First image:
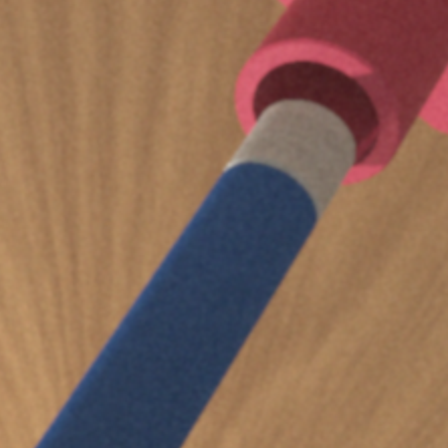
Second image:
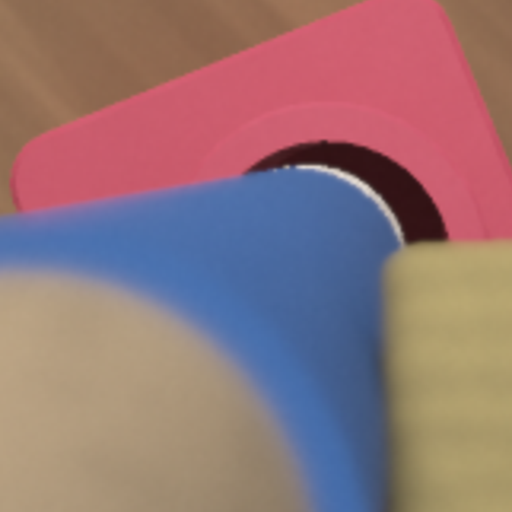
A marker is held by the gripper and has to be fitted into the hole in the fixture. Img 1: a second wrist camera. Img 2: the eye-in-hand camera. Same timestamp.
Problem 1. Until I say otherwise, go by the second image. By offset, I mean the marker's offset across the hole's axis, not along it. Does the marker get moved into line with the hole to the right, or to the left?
right
